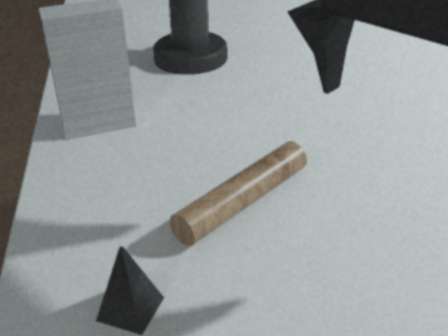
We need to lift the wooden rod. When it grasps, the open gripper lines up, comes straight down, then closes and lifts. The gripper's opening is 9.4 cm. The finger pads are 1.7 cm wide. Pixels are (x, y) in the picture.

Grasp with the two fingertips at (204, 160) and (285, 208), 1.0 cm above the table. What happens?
It's held firmly, and lifts cleanly.
